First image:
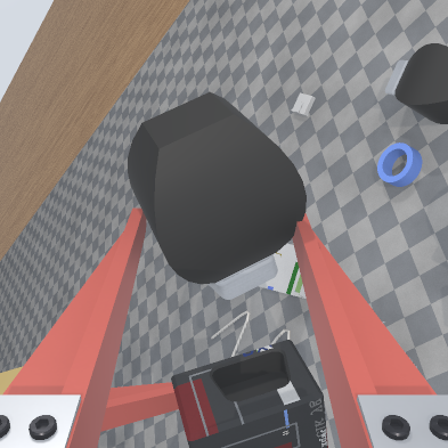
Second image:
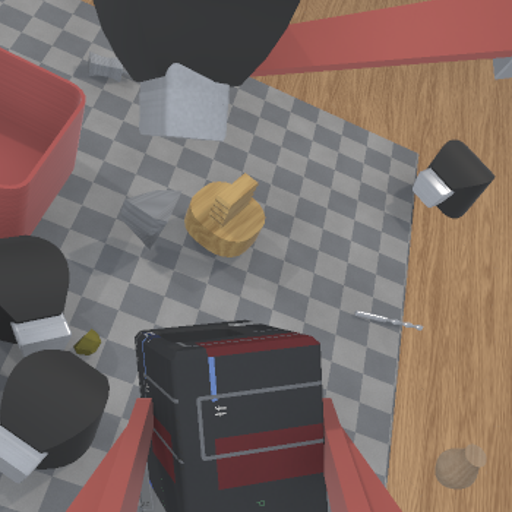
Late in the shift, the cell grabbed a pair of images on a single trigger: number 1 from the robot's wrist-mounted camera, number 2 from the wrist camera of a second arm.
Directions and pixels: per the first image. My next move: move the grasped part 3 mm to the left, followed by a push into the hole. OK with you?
Not yet. Swing the grasped part's tail end 8.1° to the right and 8.2° away from the viewer, pivoting on its tip. Turn it 4.1° clockwise, as seen from its tail end. Then make that move, and guide it straight in.
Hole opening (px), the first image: (252, 374)
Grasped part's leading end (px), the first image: (244, 275)
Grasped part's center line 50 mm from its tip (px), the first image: (203, 165)
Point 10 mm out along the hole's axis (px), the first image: (249, 356)
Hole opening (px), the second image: (202, 332)
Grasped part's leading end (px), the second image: (182, 137)
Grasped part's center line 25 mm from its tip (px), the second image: (188, 26)
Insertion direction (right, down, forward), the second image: [0.07, 0.97, 0.22]
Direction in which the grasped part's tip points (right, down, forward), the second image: [-0.08, 0.93, 0.35]
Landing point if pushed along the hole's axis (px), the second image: (198, 331)
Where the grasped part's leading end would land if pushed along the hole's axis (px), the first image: (260, 372)

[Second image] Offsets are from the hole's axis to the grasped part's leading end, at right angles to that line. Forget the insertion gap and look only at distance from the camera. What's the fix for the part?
Move it toward the camera.

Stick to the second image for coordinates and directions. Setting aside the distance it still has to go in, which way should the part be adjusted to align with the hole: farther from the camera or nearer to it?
Nearer
